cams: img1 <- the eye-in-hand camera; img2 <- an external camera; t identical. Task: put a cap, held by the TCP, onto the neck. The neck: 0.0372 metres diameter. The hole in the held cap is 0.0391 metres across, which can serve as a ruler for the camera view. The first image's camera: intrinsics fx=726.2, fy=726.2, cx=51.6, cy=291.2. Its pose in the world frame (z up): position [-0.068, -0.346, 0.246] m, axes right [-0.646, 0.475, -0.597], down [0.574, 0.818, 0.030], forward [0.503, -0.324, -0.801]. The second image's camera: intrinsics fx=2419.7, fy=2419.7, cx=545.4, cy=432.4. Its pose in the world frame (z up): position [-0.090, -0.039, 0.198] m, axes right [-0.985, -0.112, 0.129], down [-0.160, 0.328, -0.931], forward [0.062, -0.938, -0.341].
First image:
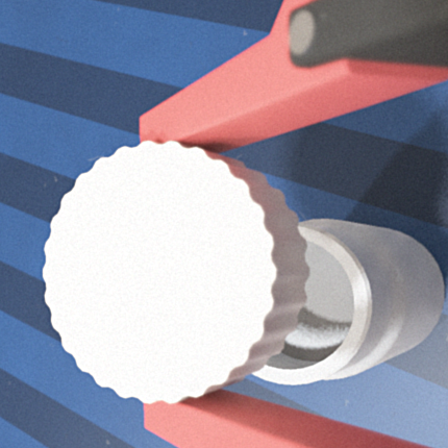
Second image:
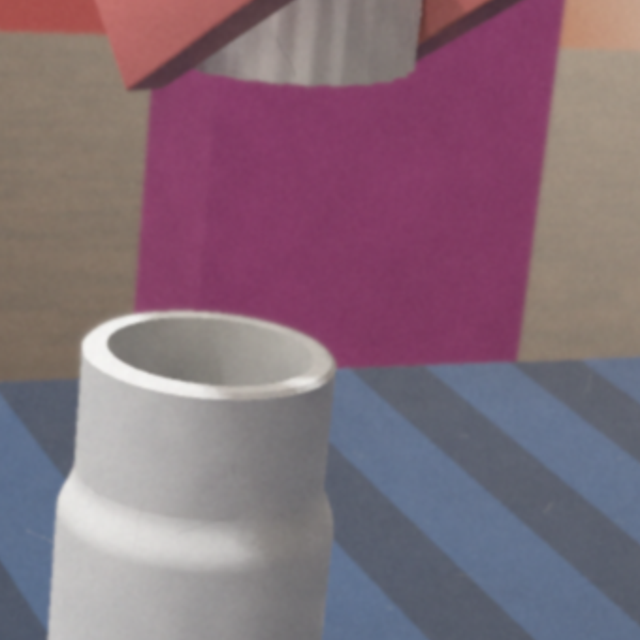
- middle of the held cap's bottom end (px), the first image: (190, 272)
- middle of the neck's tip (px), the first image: (284, 303)
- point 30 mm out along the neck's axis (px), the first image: (232, 310)
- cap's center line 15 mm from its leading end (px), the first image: (150, 272)
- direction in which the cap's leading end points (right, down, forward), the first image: [0.60, -0.03, 0.80]
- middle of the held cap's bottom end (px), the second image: (267, 49)
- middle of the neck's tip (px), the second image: (210, 350)
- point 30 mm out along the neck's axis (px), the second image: (228, 153)
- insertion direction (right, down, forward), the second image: [-0.13, 0.93, 0.34]
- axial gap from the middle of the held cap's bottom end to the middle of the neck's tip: 44.1 mm
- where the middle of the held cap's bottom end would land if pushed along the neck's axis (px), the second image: (240, 338)
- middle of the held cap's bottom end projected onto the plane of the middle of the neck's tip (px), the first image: (275, 270)
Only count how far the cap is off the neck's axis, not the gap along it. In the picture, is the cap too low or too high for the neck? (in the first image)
It's too high in the picture.
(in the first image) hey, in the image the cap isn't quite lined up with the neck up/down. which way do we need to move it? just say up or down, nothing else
down
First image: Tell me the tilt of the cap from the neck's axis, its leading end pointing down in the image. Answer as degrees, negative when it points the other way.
0
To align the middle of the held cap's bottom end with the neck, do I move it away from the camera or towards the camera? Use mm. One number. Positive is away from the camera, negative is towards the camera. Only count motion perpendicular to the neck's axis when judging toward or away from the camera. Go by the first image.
-1.5
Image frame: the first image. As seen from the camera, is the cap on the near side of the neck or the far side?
far
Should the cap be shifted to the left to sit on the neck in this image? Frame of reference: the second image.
Yes
